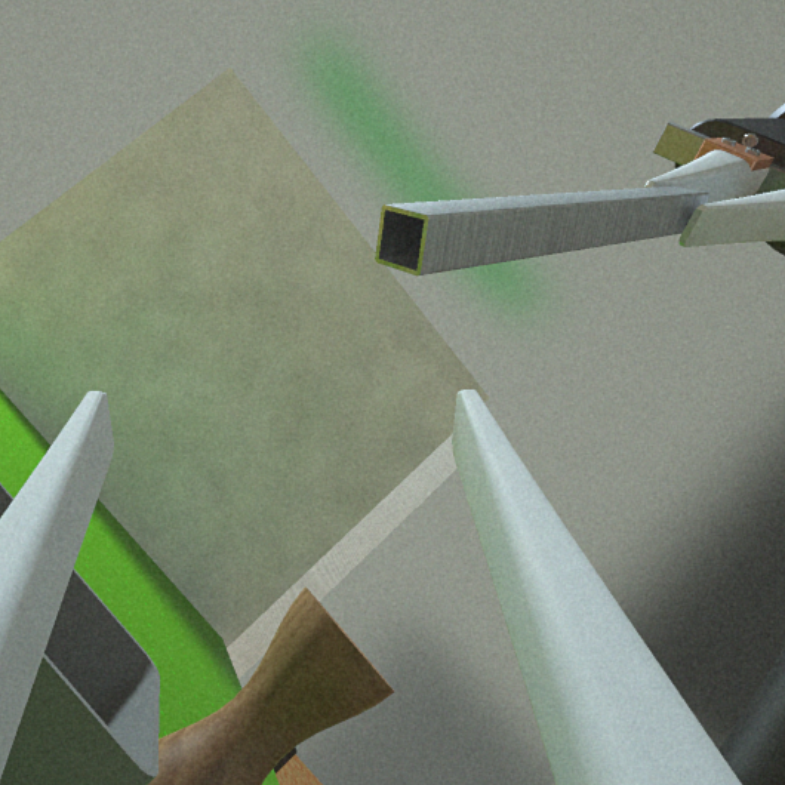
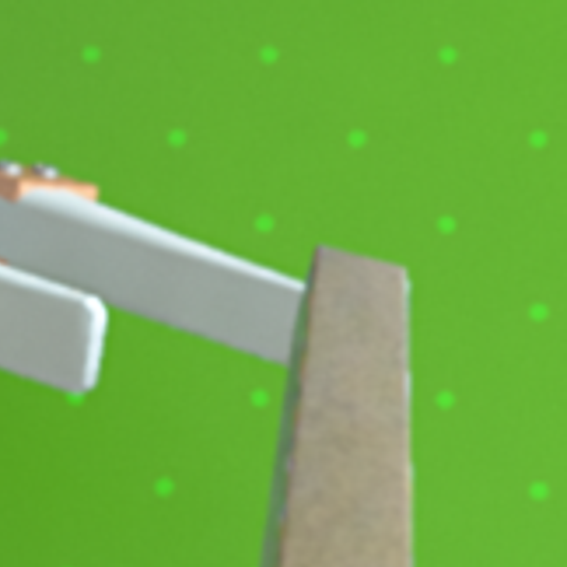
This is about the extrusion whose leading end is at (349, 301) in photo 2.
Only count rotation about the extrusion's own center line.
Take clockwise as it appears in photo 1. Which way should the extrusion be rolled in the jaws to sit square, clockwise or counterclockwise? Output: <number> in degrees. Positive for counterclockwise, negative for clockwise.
-15
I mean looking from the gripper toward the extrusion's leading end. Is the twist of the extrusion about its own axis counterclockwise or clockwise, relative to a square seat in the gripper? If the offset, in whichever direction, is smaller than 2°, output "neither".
Clockwise
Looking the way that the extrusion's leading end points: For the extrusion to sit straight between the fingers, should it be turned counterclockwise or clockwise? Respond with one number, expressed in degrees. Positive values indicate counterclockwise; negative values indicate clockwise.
+15
